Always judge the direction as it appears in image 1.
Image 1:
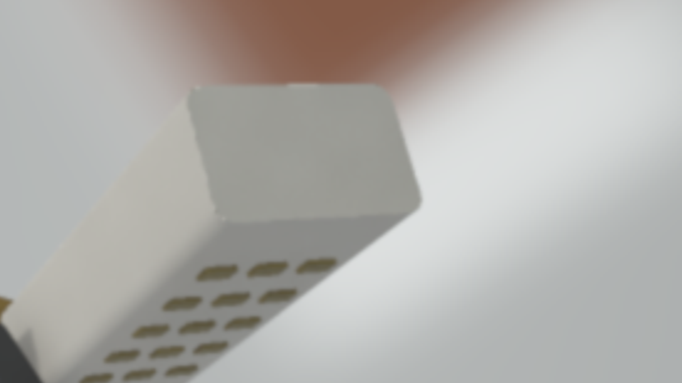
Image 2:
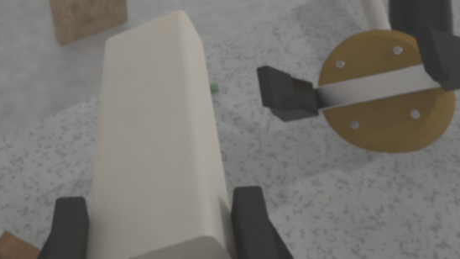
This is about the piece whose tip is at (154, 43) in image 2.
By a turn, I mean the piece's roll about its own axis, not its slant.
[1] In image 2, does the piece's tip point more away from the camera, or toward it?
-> Away
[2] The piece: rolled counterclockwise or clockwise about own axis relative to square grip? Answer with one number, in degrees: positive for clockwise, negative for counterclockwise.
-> 24
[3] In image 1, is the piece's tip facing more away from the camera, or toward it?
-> Toward
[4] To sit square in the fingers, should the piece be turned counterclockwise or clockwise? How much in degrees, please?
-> Counterclockwise, 24°
